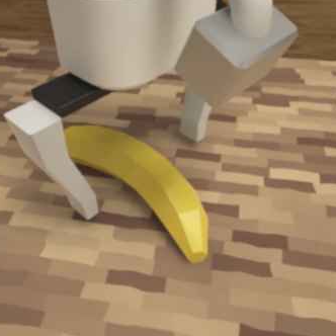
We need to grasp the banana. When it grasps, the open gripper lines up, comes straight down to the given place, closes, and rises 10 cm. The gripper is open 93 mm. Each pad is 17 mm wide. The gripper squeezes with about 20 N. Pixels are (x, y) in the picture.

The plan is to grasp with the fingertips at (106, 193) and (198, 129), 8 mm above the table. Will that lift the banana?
Yes.
